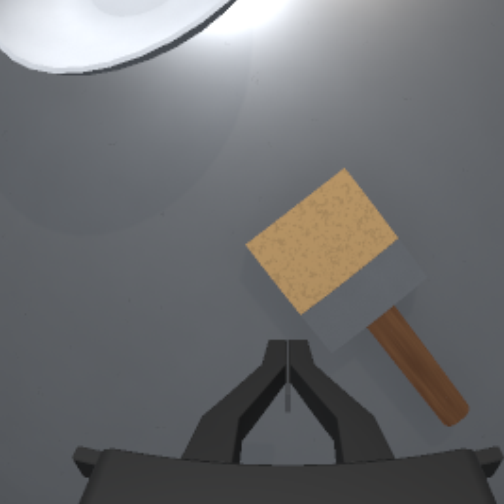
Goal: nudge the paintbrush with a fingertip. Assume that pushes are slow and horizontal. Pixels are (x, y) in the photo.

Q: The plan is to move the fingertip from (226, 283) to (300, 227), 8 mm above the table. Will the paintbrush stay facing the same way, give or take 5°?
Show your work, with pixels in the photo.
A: In the photo, it goes mostly right.
The center of mass is at (366, 298).
The push's line passes above the center of mass.
Pushing right, above the center of mass, turns it clockwise.
Answer: No
